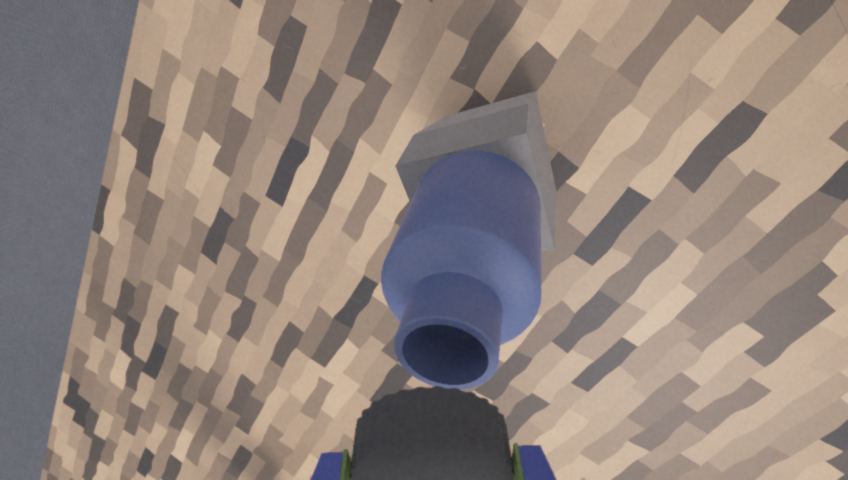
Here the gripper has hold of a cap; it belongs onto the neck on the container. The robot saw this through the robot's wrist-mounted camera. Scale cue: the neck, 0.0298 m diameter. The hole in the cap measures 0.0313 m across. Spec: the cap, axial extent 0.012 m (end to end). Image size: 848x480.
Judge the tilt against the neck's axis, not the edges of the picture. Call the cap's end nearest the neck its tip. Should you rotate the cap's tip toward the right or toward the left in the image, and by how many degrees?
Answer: Toward the right, 12°
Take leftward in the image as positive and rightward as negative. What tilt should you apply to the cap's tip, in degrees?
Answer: -12°
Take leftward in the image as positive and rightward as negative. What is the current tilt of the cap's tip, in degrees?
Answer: 12°
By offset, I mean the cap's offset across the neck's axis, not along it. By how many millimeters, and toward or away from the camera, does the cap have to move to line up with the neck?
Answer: 2.2 mm toward the camera.
